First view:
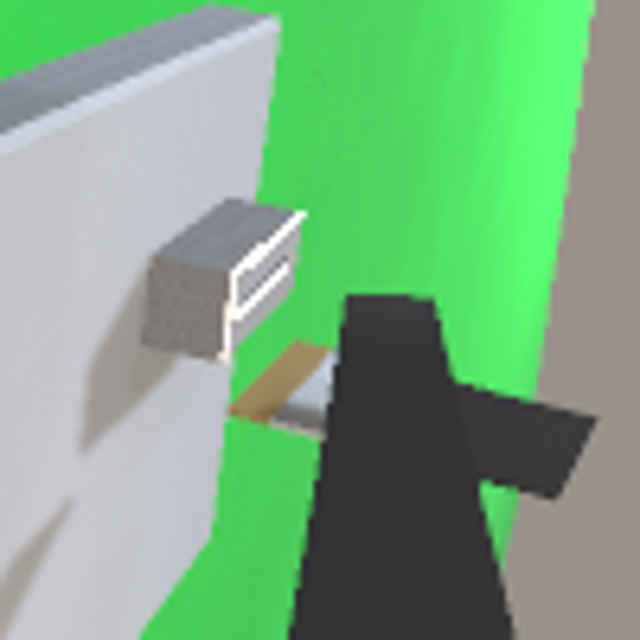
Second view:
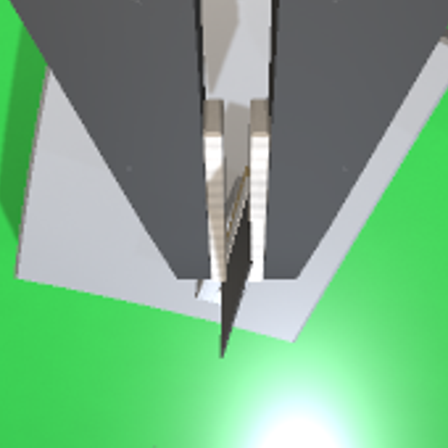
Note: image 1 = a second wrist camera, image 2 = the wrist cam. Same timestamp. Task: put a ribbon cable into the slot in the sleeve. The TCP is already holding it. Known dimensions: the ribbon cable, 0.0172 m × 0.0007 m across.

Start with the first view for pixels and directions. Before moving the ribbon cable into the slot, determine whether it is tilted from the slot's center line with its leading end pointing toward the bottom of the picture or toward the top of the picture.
Up

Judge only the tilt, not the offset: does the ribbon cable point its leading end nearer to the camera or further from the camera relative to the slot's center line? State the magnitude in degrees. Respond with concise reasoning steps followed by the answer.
If it were straight, the ribbon cable would be seen about 78° from end-on
It's seen about 73° from end-on
Its back end leans 78 - 73 = 5° nearer to the camera, so its leading end points further from the camera
=> Further, 5 deg

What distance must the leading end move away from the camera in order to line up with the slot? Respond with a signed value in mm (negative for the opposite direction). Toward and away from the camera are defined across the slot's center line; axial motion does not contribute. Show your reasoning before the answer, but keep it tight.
The first view: leading end at (262, 375), slot at (267, 283)
The second view: leading end at (235, 209), slot at (236, 258)
Let g be the gap along the axis, d the offset away from the first view's camera, and s the offset downward in the first view
s ≈ 8.6 mm
In the first view it looks 1.3 mm out along the axis: 0.98 g + 0.21 d - 0.01 s = 1.3
In the second view it looks -0.7 mm across the axis (right is positive): -0.58 d - 0.81 s = -0.7
Solving: g = 3.7 mm, d = -10.8 mm
=> 10.8

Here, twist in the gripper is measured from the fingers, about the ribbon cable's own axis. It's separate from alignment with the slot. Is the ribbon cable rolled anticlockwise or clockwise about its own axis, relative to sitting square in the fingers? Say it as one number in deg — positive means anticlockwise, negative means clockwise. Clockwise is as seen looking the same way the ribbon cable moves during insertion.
-14

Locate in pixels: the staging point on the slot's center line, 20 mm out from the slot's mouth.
(464, 325)

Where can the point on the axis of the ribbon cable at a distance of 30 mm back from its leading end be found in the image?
(578, 457)

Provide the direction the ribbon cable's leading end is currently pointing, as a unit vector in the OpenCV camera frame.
[-0.94, -0.24, 0.22]

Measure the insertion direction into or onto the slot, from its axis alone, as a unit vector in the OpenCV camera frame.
[-0.97, -0.21, 0.13]

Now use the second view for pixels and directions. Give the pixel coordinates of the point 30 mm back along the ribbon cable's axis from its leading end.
(235, 313)

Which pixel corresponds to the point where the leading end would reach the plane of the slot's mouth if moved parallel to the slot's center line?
(236, 197)

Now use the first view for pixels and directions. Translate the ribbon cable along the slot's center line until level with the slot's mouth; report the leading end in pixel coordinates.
(223, 366)

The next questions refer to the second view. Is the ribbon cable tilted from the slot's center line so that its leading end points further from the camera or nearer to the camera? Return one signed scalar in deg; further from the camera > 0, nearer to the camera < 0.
5

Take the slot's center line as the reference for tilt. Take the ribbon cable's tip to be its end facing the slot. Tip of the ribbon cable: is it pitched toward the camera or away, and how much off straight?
Away, 5°
